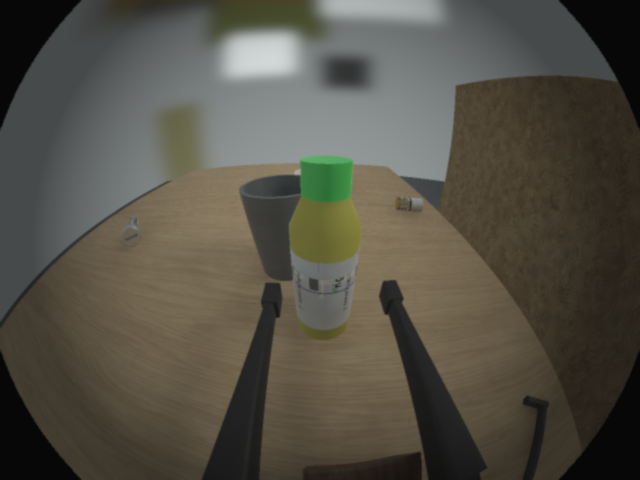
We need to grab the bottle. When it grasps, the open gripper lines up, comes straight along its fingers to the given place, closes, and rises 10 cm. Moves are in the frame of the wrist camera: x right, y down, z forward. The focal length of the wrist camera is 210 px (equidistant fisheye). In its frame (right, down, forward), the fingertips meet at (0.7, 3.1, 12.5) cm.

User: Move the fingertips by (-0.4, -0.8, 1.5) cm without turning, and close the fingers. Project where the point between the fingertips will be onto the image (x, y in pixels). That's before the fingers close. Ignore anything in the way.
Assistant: (324, 274)

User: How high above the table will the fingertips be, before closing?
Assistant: 5.6 cm

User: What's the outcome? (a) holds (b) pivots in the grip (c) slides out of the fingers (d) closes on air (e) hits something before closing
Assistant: a
